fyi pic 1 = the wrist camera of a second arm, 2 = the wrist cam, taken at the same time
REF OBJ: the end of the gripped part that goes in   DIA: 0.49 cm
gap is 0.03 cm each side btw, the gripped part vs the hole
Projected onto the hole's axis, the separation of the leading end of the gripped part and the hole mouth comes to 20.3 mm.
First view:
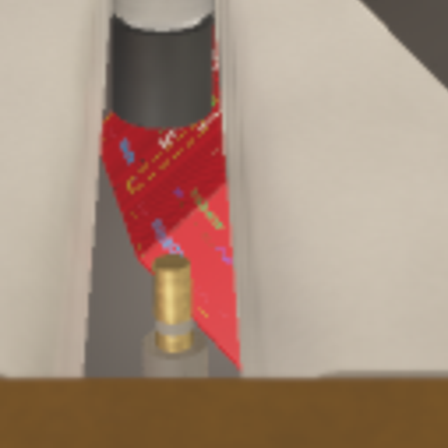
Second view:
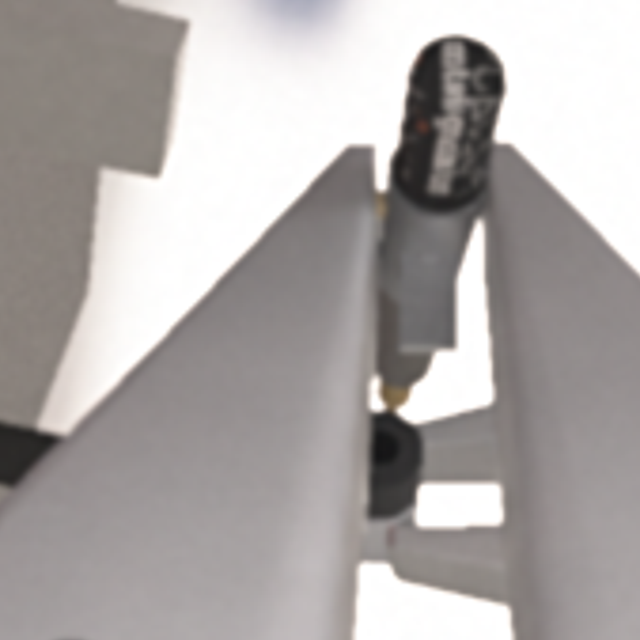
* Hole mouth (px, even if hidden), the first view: (162, 108)
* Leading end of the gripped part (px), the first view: (171, 262)
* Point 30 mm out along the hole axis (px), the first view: (162, 323)
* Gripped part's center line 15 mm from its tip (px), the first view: (175, 369)
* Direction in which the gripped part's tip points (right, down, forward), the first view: [-0.04, -0.98, -0.22]
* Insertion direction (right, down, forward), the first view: [0.00, -0.96, -0.28]
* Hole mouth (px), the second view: (380, 448)
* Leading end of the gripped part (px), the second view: (394, 393)
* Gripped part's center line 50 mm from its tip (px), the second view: (433, 201)
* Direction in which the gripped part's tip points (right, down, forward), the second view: [-0.10, 0.52, 0.85]
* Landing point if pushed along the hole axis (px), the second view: (391, 455)
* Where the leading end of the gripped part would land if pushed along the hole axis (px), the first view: (171, 114)

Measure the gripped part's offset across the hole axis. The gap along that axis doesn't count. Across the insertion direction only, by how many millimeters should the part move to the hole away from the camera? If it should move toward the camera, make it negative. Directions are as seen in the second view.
+1.1 mm

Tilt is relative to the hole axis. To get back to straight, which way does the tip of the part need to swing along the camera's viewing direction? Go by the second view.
Toward the camera

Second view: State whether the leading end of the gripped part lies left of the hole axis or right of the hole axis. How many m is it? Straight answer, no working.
Right, 0.0016 m

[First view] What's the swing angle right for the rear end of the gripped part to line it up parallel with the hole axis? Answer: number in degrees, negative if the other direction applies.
-2.0

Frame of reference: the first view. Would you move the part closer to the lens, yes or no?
No

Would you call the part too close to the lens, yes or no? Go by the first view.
Yes
